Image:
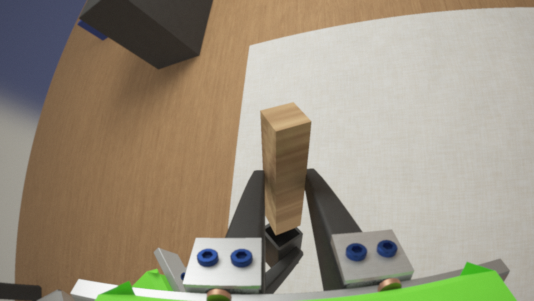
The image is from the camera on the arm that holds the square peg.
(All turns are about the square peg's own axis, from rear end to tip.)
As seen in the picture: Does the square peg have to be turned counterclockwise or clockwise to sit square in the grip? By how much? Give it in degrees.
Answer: clockwise, 22°
